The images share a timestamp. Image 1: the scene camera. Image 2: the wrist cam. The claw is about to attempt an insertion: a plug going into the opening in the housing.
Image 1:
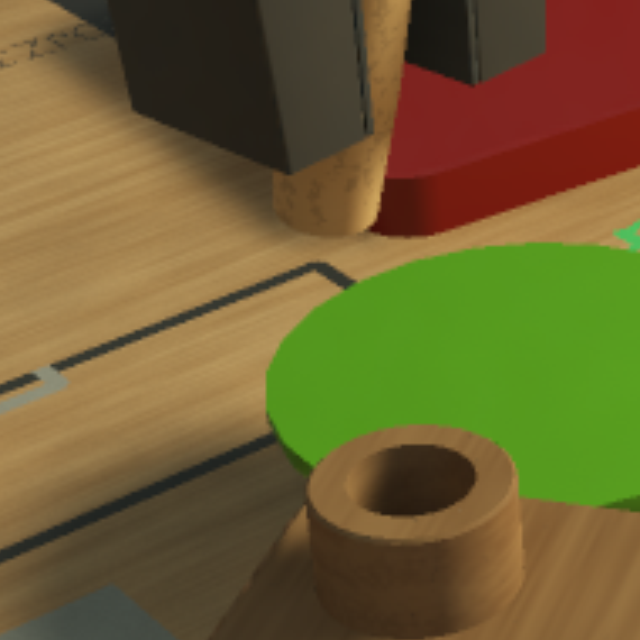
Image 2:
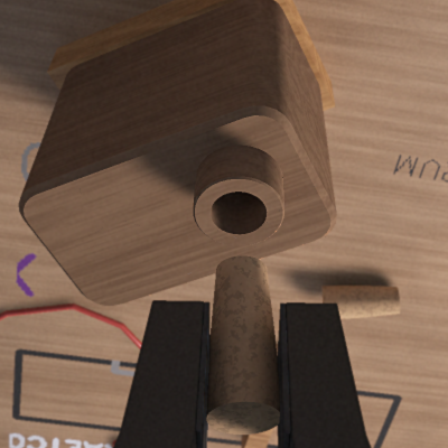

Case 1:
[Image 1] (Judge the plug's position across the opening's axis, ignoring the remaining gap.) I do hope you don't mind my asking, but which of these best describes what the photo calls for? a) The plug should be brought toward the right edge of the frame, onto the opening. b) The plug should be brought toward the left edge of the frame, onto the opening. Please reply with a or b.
a
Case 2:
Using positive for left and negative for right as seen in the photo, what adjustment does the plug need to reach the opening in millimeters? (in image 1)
-5 mm
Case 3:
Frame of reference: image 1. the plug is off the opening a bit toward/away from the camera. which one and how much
away, 7 mm
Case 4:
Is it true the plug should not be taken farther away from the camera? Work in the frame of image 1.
Yes
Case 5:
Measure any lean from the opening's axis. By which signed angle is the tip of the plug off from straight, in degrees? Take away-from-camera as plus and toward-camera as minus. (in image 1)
+8°
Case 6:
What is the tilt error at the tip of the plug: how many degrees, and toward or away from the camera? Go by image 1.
8° away from the camera
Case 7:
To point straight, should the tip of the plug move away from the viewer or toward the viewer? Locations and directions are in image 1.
toward
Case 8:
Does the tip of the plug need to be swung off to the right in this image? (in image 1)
Yes.
